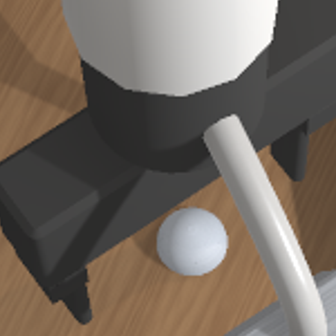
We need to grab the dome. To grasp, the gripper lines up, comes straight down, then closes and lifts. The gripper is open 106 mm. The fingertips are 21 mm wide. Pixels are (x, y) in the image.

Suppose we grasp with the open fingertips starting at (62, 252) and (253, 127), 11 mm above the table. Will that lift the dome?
No
